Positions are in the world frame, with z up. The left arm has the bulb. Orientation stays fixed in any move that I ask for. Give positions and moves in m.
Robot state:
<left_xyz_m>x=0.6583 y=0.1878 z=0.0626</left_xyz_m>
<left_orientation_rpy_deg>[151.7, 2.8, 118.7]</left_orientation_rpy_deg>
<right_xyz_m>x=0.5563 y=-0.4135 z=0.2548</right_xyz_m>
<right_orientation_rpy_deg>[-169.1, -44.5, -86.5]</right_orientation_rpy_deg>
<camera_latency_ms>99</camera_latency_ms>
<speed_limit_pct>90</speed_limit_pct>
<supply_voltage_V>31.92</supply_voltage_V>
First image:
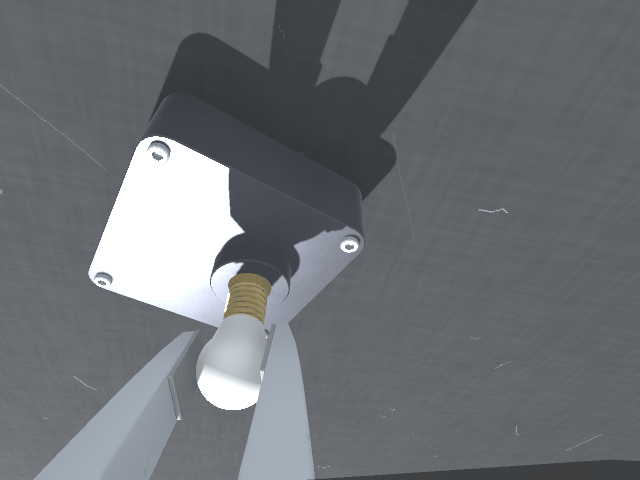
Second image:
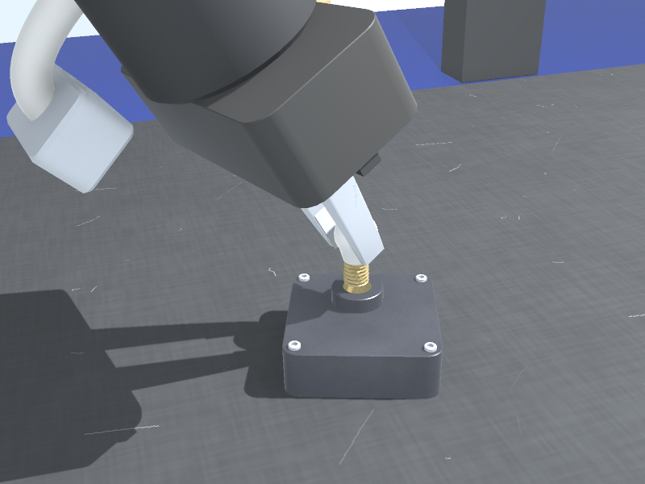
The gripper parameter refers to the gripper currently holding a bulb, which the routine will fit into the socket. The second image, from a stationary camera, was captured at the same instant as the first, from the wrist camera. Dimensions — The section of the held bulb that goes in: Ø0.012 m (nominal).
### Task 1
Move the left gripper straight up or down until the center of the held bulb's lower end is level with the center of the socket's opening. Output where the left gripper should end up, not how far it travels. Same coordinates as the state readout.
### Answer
x=0.6583 y=0.1878 z=0.0597

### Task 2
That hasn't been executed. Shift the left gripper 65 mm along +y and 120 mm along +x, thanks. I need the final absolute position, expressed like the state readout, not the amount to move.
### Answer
x=0.7783 y=0.2528 z=0.0626
